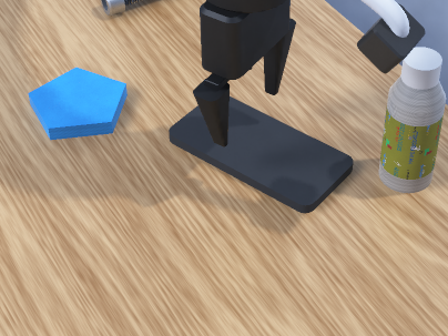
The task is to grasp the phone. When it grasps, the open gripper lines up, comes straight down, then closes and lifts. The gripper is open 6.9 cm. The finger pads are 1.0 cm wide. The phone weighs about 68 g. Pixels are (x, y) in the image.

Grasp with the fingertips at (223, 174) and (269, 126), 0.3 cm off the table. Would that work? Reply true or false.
false
